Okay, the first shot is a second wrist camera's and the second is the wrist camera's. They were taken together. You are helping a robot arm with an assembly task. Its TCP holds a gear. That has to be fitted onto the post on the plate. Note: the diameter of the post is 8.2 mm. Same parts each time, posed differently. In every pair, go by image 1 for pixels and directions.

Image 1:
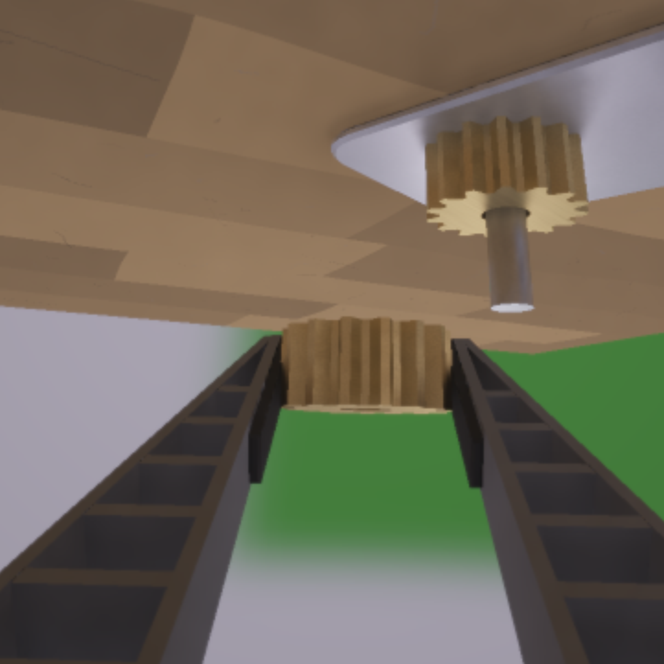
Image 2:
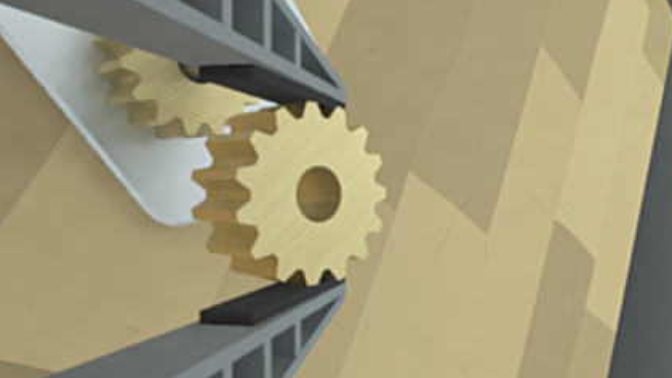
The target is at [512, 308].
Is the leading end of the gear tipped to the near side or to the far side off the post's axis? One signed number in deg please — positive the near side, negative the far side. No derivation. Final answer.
0
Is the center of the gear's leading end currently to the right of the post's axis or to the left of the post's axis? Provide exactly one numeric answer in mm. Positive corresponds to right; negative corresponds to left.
-28.4

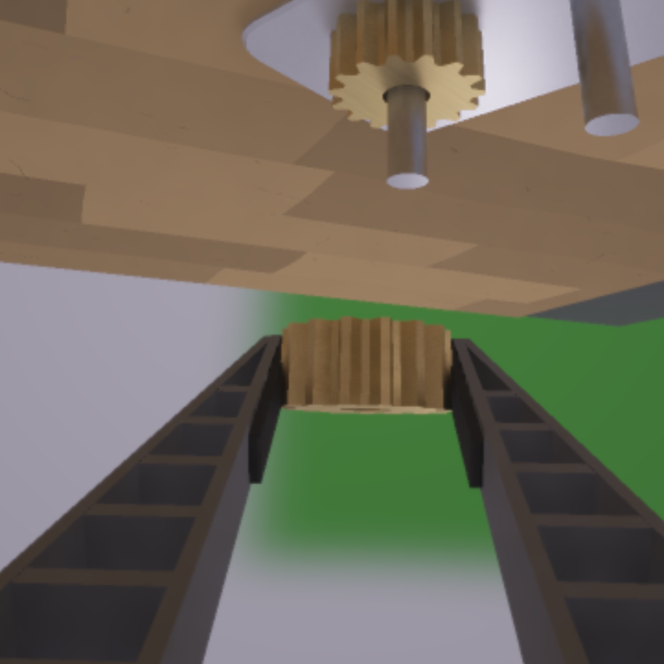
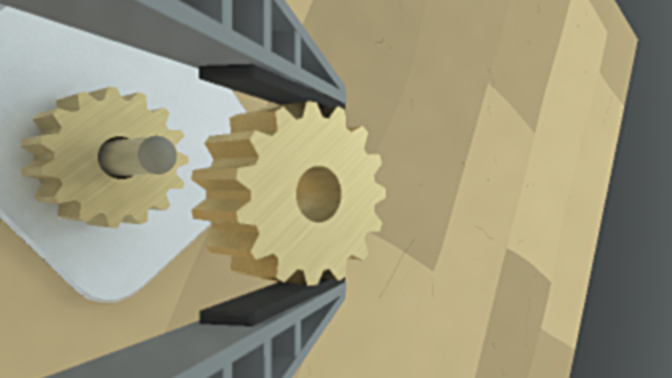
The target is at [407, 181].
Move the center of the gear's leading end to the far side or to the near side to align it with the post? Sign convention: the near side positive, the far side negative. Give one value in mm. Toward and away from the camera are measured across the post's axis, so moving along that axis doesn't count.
9.0
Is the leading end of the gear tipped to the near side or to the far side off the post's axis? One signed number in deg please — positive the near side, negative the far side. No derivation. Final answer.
0
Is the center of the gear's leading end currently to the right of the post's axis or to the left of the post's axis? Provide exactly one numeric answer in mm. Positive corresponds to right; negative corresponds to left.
-8.1

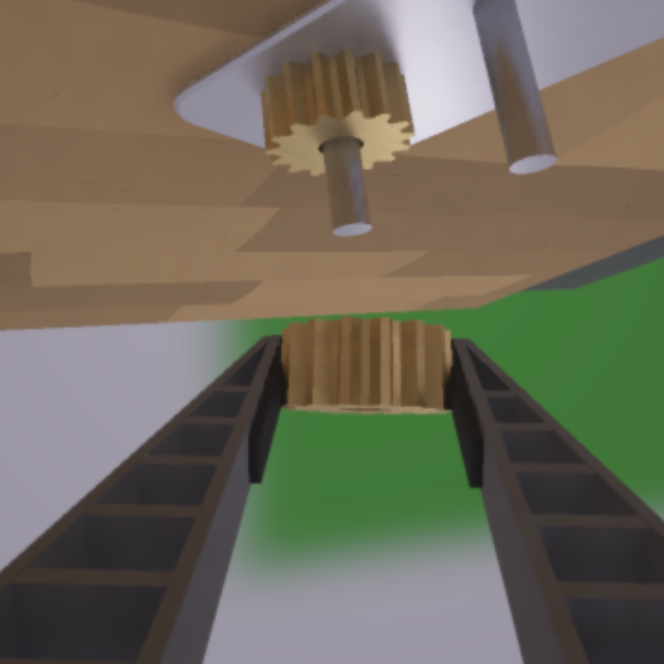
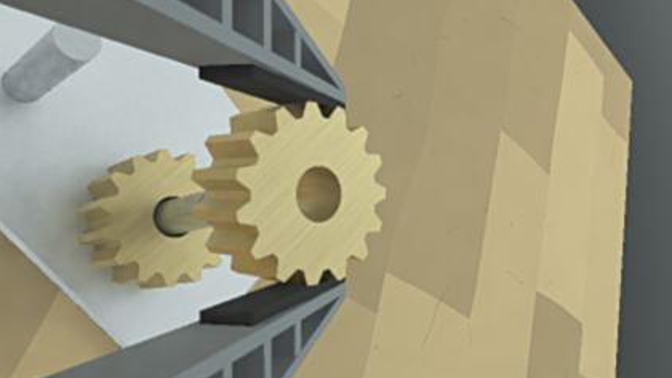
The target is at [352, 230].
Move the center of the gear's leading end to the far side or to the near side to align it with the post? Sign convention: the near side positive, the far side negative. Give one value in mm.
-0.1
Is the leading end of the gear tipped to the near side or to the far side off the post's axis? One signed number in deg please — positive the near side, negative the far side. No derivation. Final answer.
-1
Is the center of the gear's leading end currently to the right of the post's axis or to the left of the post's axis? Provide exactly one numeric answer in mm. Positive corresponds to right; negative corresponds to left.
0.0

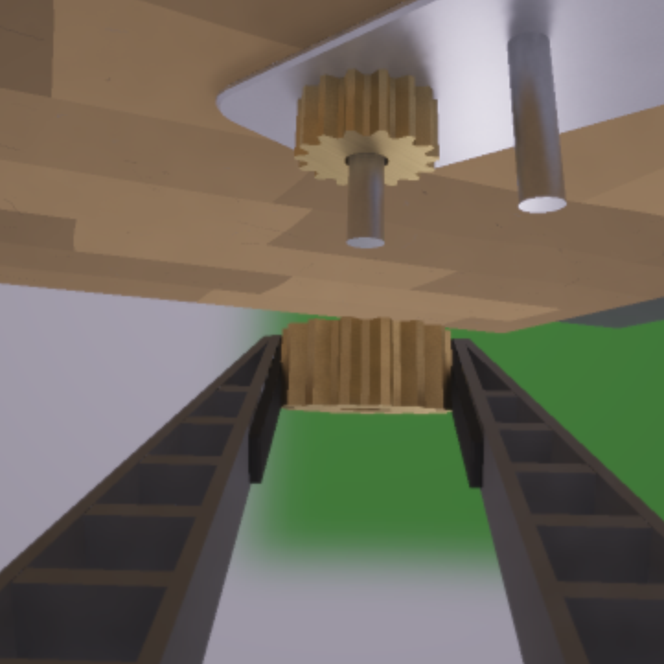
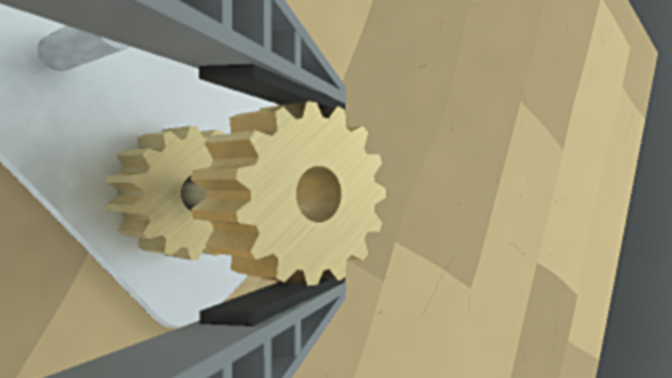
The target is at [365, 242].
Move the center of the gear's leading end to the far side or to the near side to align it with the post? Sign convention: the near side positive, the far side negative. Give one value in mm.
-5.9
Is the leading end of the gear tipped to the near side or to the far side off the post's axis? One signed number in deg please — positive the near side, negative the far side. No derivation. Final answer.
0
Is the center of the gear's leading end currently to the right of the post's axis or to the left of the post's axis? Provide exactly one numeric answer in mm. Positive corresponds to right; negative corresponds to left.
0.4
